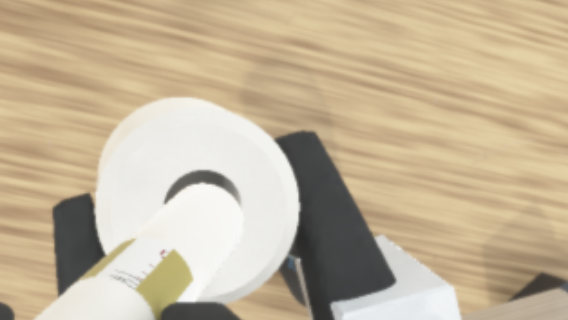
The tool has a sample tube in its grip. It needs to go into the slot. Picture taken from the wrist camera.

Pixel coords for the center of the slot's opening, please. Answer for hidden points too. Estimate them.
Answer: [202, 209]
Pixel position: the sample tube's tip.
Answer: [206, 219]
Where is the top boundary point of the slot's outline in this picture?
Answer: [203, 169]
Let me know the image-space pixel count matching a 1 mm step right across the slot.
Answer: 6.6
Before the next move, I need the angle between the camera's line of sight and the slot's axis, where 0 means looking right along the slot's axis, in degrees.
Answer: 11
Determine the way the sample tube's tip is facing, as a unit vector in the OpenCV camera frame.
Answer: [0.34, -0.24, 0.91]
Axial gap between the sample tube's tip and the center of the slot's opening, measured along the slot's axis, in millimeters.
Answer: Unclear when looking along the axis: about 3 to 18 mm. A look from the side would help.
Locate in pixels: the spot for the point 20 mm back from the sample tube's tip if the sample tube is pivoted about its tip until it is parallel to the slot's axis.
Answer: [225, 251]
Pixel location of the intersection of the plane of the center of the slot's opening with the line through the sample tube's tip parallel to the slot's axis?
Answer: [196, 201]
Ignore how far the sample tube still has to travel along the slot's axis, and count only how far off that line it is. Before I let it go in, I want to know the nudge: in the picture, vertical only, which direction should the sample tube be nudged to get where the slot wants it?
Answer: Down
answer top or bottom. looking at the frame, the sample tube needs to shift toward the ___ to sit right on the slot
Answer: bottom
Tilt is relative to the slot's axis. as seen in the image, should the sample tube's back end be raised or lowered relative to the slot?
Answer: it should be raised.
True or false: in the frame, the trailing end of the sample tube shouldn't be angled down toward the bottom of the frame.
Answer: True
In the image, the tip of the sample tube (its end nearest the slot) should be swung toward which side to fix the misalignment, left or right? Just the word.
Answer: left
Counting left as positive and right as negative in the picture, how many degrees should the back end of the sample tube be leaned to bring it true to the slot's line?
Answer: -20°
